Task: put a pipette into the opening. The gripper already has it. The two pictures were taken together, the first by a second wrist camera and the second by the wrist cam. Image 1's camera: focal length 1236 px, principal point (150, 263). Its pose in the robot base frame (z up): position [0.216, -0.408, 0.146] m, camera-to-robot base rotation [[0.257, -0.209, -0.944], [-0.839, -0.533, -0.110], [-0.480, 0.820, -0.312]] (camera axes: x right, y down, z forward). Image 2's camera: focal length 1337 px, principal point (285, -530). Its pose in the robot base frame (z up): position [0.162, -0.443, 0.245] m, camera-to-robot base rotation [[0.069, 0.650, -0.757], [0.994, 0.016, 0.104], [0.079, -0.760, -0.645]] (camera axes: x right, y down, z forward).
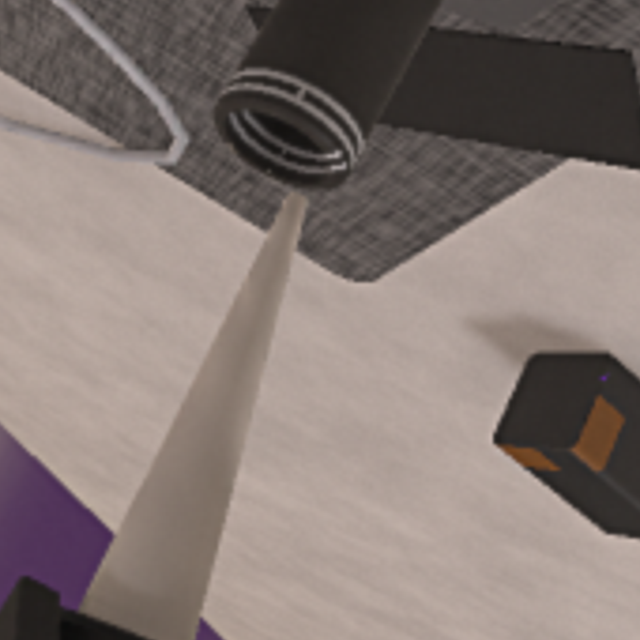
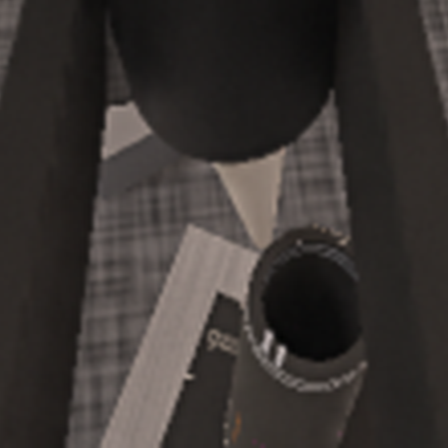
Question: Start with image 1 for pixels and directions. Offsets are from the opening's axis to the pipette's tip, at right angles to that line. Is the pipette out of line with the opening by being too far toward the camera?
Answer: No

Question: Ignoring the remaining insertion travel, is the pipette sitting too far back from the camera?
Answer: Yes.

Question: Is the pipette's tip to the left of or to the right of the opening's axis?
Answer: right

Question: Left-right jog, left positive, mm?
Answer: 4 mm

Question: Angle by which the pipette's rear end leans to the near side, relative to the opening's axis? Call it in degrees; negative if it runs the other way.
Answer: 1

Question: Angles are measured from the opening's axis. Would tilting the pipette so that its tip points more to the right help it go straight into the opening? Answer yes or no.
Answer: yes

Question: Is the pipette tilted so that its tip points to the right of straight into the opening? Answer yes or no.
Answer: no
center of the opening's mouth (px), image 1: (277, 148)
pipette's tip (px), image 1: (297, 198)
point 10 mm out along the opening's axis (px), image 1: (226, 237)
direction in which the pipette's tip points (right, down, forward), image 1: [0.36, -0.87, 0.34]
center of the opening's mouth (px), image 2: (315, 298)
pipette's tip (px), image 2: (262, 236)
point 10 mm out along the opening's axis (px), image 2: (325, 261)
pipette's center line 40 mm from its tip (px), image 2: (236, 73)
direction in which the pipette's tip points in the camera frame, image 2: [0.04, 0.73, 0.69]
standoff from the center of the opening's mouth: 0 mm
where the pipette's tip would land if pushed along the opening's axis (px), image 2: (262, 238)
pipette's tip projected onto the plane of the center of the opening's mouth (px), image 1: (299, 195)

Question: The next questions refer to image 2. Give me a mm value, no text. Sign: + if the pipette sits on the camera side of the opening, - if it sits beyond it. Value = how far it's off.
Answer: -4

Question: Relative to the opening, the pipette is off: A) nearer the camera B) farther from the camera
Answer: B

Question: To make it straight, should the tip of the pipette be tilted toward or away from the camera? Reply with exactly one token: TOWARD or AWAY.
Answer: TOWARD

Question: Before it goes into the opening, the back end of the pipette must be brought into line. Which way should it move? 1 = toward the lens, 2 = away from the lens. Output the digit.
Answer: 2
